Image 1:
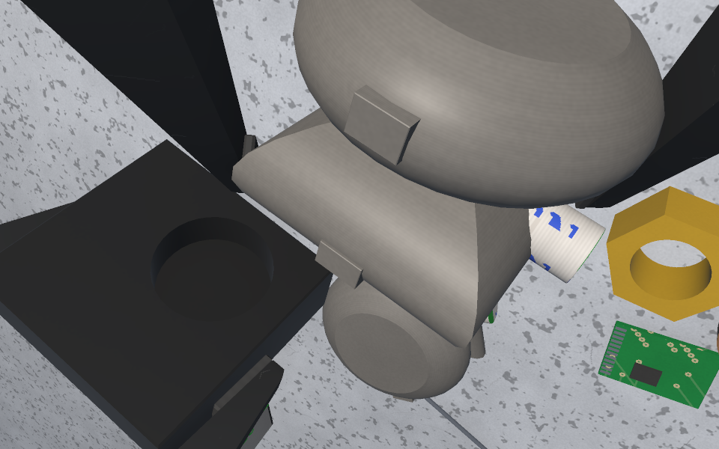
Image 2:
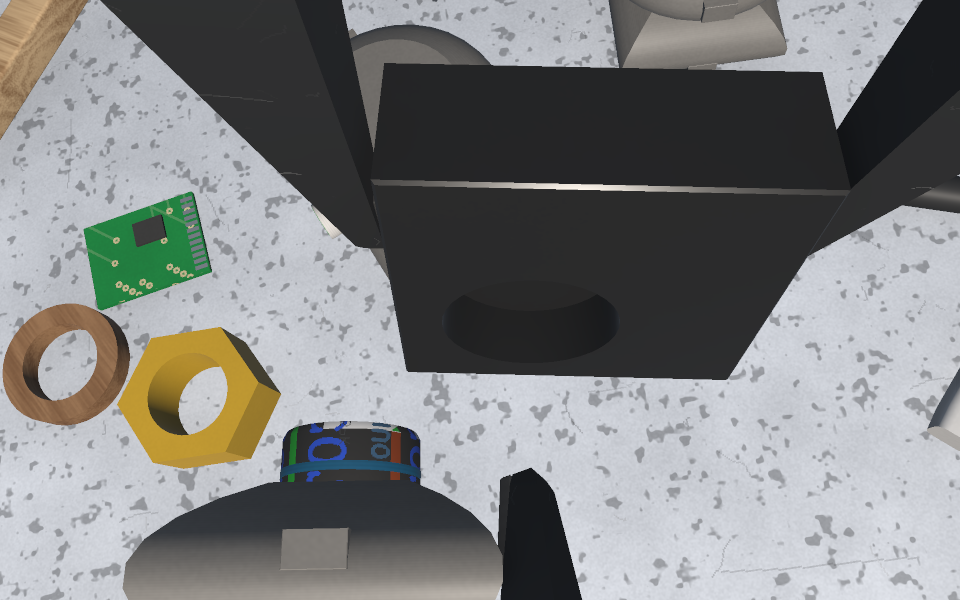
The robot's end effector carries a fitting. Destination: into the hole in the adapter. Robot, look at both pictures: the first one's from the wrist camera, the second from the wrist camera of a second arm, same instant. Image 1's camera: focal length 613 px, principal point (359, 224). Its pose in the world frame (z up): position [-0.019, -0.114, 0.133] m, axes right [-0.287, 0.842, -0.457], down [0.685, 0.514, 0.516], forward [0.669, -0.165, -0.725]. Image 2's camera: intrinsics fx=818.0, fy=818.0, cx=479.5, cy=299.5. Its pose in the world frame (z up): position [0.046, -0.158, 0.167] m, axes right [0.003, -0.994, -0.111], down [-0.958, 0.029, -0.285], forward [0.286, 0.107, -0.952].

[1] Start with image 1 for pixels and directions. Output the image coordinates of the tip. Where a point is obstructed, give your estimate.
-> (396, 250)
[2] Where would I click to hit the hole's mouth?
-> (213, 266)
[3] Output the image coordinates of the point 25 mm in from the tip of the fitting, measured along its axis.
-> (438, 153)
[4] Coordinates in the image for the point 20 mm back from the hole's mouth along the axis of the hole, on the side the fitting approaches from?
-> (211, 205)
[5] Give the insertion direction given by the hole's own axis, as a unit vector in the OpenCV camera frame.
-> [-0.18, 0.55, 0.81]
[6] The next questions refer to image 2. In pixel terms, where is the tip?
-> (352, 435)
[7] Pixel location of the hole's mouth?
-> (530, 325)
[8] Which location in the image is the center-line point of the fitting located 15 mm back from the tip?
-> (348, 539)
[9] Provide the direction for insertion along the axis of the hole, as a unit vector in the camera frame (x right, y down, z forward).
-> [0.03, -0.87, 0.49]
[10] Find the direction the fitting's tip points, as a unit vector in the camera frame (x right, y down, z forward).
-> [-0.02, -0.93, 0.36]
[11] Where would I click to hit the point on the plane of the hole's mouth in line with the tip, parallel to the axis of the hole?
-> (357, 391)
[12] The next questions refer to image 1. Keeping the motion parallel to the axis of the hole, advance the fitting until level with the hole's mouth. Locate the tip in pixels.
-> (388, 268)
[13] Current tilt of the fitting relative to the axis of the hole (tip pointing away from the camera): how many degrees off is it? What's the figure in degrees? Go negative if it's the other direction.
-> -8.3
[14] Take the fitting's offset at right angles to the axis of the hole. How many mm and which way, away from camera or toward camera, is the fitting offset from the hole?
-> 7.4 mm away from the camera.
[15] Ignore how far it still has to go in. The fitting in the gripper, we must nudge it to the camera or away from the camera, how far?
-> To the camera, 7.4 mm.
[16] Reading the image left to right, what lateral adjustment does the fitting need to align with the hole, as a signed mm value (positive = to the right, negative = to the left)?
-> -33.4 mm
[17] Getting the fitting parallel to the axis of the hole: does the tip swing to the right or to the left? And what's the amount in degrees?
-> right, 1.8 degrees
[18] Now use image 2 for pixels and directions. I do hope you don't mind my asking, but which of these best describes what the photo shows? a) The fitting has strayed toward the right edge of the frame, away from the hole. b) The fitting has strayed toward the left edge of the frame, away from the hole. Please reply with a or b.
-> b
